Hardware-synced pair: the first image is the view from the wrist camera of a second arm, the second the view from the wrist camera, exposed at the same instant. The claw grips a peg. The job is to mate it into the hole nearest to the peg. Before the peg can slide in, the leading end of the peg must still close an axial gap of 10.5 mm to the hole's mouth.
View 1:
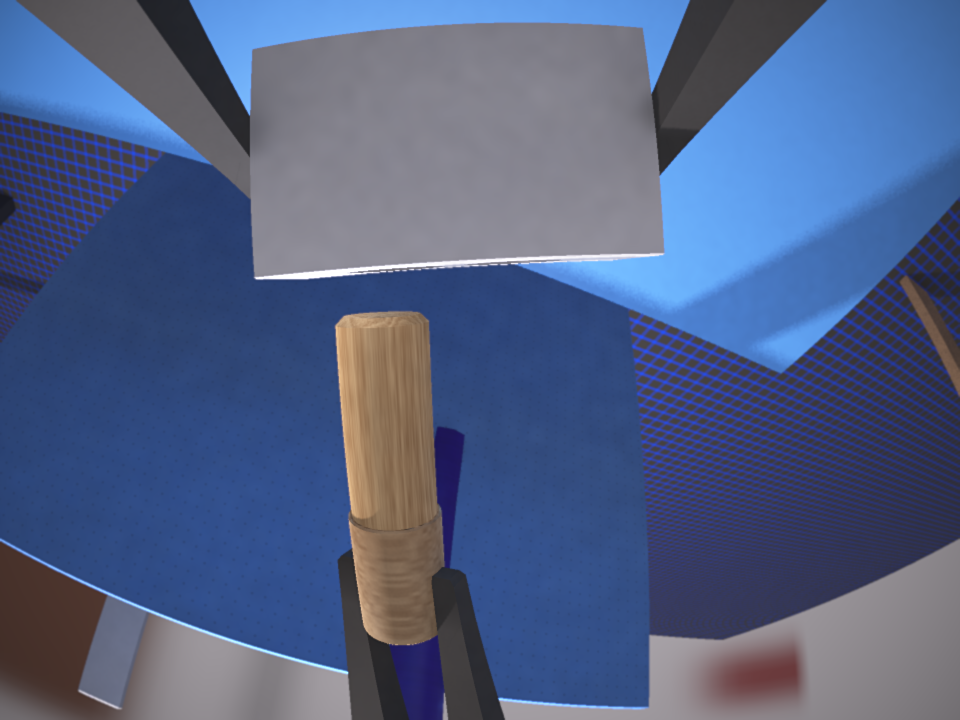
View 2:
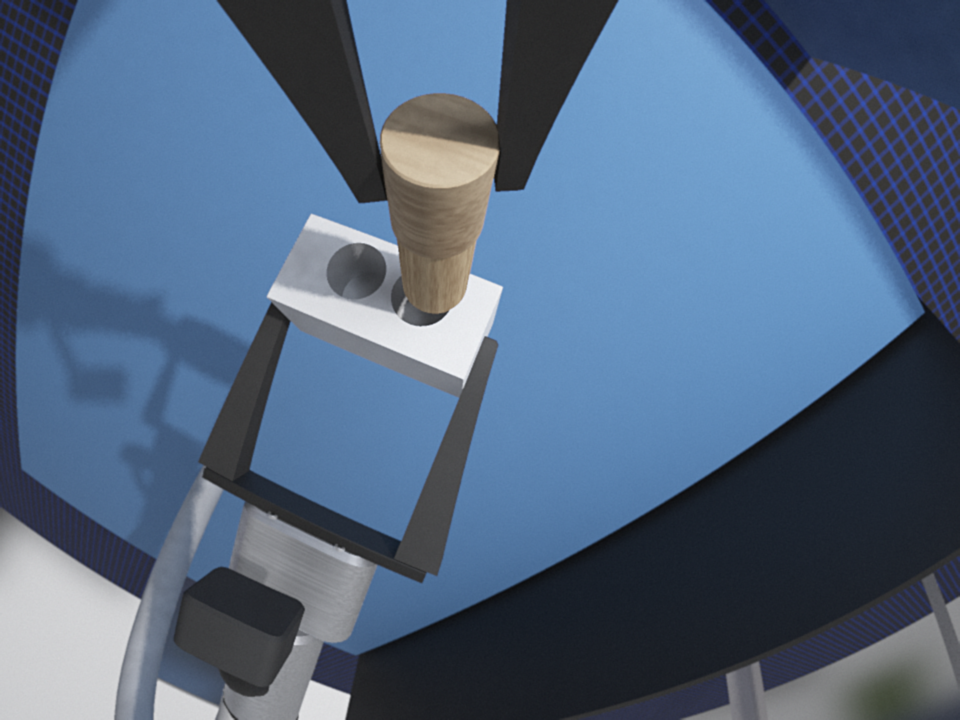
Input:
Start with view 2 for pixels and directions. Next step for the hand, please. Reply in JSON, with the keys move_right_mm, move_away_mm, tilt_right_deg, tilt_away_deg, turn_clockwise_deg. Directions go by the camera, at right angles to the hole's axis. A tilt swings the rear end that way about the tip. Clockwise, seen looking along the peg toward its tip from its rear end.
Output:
{"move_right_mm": -5.2, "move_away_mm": -0.2, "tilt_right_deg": -2, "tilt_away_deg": 0, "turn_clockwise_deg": 0}
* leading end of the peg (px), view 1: (381, 314)
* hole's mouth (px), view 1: (395, 269)
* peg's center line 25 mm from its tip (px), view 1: (387, 415)
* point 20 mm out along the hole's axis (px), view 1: (401, 354)
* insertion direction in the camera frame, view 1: [-0.06, -0.99, -0.15]
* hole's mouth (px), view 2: (422, 296)
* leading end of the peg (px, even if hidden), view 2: (435, 284)
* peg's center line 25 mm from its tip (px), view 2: (435, 256)
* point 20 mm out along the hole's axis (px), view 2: (419, 277)
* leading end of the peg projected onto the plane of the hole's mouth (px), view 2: (435, 294)
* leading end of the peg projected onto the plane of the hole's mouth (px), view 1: (378, 271)

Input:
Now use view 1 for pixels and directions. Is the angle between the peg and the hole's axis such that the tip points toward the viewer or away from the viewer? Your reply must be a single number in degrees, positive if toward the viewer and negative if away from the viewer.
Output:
1

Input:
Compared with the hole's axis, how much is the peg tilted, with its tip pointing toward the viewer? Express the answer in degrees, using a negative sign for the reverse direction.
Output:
1
